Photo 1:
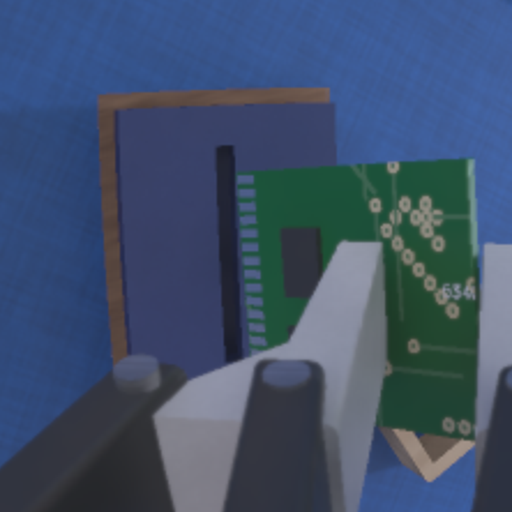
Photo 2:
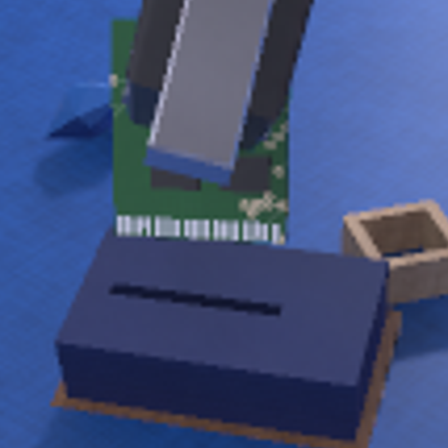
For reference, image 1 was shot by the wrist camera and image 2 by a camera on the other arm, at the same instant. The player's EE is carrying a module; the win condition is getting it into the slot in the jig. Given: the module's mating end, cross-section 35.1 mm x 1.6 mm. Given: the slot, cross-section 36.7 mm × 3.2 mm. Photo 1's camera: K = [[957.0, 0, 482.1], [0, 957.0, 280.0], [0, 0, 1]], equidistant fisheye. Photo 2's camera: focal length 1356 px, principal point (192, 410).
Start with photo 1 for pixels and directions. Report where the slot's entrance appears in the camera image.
(228, 255)
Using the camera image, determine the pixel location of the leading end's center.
(247, 289)
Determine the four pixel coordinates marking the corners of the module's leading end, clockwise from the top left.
(235, 172), (243, 171), (262, 401), (254, 404)
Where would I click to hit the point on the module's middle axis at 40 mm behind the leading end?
(463, 301)
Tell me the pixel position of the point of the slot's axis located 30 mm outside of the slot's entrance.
(264, 288)
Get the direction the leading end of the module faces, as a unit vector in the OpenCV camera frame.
[-0.82, -0.03, 0.57]
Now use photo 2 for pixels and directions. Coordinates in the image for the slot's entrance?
(194, 299)
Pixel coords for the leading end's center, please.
(199, 239)
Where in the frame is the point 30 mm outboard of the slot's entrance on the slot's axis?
(182, 188)
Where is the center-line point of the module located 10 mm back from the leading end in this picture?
(199, 189)
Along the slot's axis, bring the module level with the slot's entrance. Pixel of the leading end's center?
(205, 301)
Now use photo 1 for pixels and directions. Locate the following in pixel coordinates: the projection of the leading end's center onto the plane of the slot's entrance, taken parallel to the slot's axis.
(229, 270)
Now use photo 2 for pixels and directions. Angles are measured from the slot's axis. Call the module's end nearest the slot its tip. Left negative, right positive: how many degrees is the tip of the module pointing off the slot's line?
-6°
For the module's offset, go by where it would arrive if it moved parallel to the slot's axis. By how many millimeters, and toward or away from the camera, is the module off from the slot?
0.9 mm toward the camera.
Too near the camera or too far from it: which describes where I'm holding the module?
Too near the camera.
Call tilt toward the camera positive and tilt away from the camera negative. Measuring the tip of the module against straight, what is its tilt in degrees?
+31°
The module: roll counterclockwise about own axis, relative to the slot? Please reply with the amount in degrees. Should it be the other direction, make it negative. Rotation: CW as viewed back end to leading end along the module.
0
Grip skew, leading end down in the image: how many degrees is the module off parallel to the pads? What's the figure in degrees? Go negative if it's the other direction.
56
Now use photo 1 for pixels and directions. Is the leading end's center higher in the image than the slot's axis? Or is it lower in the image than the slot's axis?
lower
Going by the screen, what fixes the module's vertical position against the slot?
Bring it higher
